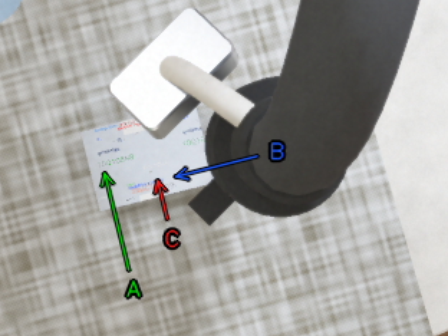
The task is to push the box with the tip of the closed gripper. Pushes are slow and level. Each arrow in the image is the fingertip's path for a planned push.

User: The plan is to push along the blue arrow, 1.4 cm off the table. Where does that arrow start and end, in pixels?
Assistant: From [257, 156] to [176, 176]

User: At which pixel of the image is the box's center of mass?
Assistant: [148, 158]

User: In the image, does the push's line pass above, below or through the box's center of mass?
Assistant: Below it

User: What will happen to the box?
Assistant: It slides, and turns clockwise by about 25° (seen from above).
